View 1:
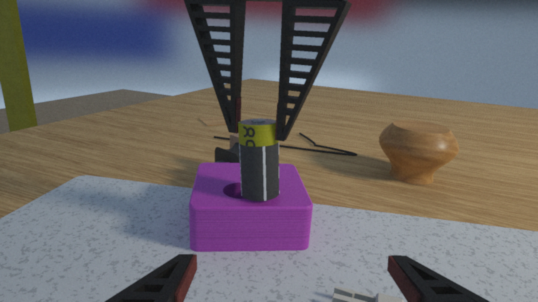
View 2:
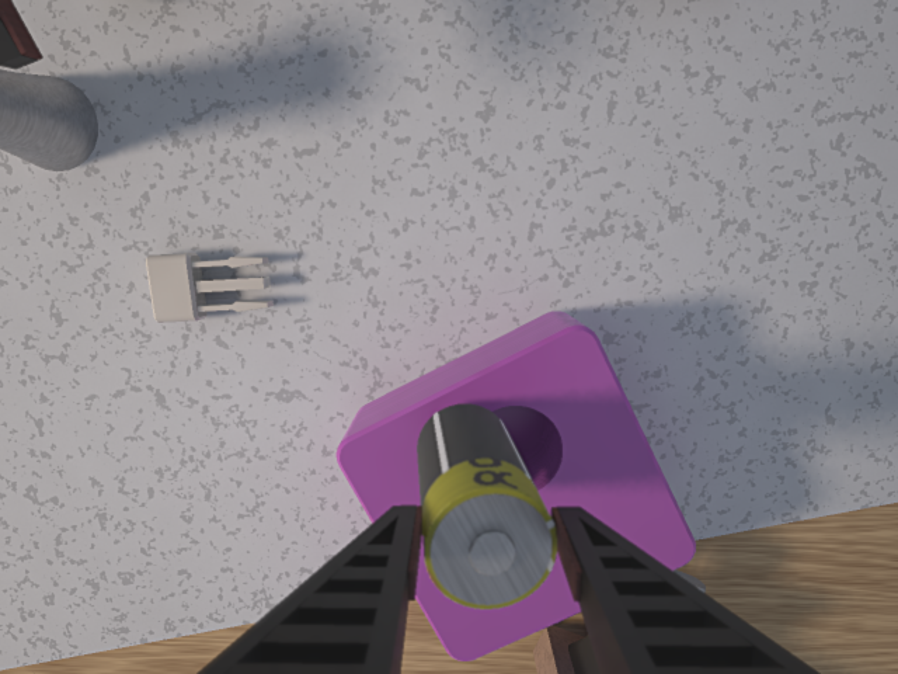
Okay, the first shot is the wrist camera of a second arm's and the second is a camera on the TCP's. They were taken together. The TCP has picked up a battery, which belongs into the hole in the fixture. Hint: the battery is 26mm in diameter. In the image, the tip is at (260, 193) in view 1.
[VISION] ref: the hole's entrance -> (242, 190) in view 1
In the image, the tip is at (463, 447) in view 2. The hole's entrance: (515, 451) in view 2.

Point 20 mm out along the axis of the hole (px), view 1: (242, 163)
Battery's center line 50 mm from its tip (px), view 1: (258, 121)
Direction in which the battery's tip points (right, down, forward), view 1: [0.02, 0.96, 0.26]
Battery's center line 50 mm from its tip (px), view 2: (491, 550)
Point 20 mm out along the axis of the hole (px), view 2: (523, 482)
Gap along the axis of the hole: 1.3 mm
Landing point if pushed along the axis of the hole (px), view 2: (463, 445)
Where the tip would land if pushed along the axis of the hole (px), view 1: (260, 195)
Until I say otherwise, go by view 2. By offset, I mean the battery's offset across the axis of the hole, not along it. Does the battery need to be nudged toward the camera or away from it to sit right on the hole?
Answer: Away from it
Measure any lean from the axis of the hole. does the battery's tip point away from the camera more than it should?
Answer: no
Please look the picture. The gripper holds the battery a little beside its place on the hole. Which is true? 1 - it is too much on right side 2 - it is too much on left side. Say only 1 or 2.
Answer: 2
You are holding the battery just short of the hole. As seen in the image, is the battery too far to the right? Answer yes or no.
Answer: No
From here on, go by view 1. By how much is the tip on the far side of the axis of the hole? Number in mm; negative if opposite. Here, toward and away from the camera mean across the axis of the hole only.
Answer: -7.3
